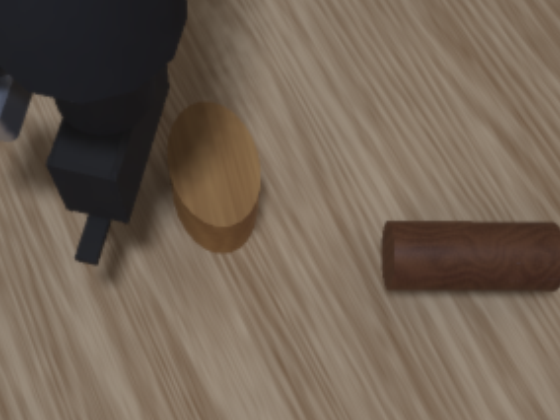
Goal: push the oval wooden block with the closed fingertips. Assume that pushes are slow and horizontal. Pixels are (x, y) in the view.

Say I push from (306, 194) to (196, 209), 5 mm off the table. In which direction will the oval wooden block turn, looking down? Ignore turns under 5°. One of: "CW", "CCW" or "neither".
CW
